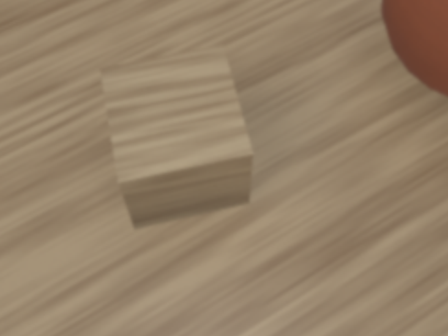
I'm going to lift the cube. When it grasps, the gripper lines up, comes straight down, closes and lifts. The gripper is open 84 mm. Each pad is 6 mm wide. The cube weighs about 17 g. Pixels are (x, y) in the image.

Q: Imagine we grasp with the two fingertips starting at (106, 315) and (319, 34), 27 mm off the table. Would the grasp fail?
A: Yes.
